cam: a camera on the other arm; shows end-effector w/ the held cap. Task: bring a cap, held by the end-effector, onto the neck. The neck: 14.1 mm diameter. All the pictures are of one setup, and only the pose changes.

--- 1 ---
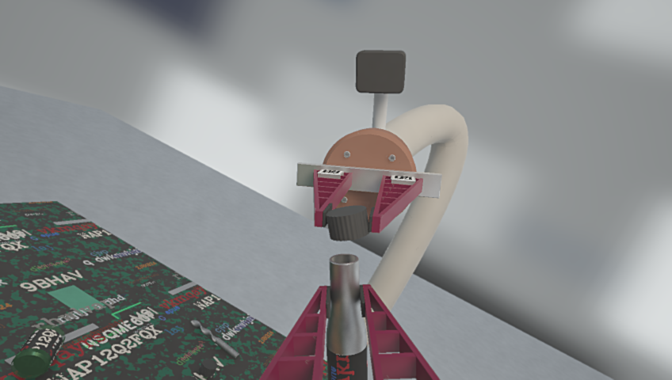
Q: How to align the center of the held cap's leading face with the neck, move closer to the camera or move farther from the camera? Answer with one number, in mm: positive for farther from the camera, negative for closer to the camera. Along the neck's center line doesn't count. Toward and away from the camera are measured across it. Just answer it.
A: 0.2
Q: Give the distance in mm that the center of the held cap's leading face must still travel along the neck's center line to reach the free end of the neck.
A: 11.9 mm

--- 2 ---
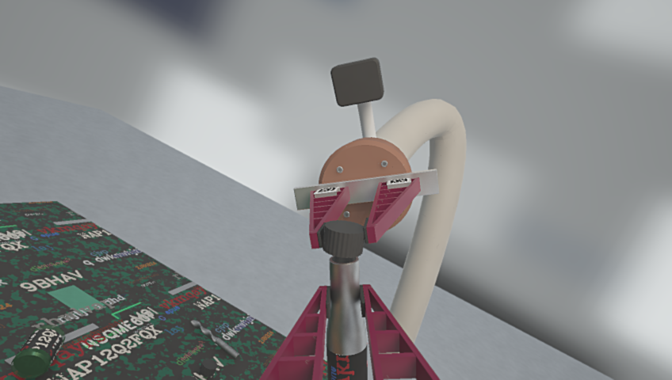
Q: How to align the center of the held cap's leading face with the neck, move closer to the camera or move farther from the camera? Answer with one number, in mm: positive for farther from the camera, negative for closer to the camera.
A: 1.4
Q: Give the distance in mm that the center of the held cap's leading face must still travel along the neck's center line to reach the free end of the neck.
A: 4.9 mm

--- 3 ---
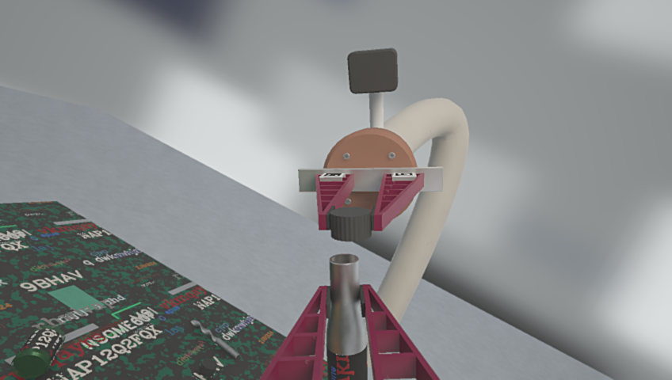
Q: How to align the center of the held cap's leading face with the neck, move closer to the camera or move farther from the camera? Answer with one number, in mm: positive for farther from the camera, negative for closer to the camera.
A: -0.2
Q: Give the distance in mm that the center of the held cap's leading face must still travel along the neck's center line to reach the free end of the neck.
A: 11.3 mm

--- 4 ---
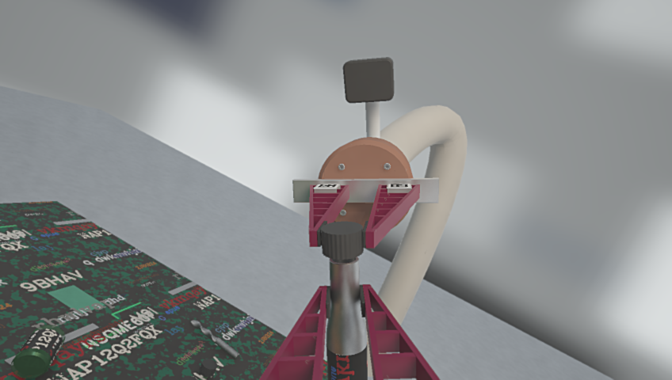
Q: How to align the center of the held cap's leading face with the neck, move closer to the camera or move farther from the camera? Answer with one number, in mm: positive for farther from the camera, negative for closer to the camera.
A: 4.9
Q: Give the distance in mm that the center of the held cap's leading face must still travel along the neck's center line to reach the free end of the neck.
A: 5.4 mm

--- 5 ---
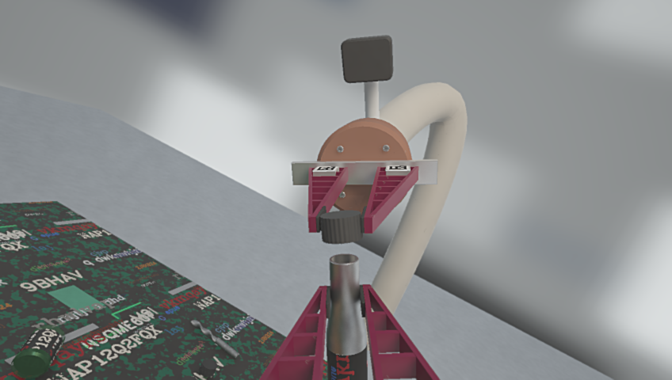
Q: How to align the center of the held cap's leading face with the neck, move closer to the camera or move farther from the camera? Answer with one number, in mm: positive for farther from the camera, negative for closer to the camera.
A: 2.1
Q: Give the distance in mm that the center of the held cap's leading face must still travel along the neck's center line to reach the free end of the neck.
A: 10.7 mm

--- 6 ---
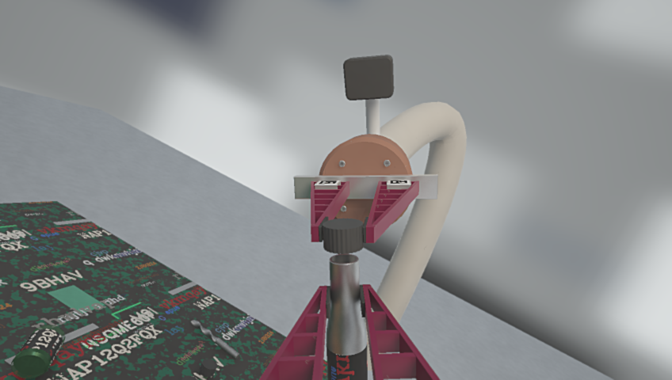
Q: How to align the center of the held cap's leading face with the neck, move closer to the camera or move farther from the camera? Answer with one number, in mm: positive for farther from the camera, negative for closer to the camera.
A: 0.0
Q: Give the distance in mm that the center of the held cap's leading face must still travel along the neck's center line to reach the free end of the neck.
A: 5.8 mm

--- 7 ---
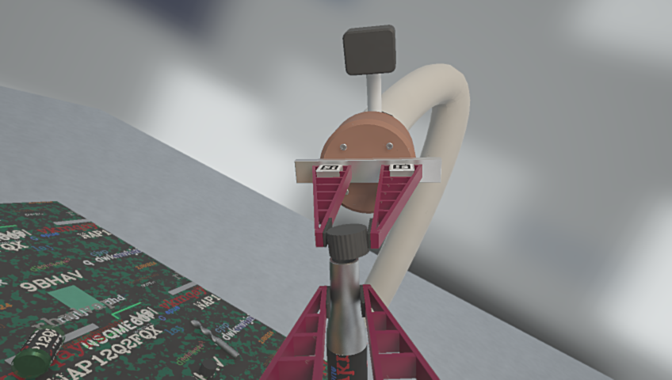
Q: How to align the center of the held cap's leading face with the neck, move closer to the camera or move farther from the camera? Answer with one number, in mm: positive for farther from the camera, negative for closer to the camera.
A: 1.2
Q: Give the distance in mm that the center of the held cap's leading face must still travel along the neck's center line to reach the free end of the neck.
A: 3.4 mm

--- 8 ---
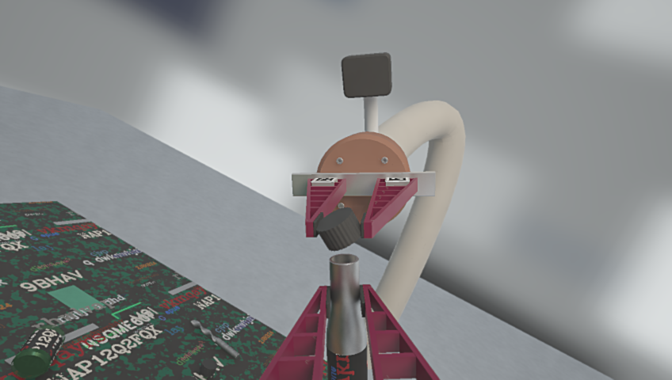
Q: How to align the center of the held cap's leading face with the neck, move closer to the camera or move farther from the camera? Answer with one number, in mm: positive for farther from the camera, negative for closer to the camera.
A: -1.6
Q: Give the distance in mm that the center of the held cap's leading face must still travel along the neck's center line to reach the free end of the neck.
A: 9.4 mm
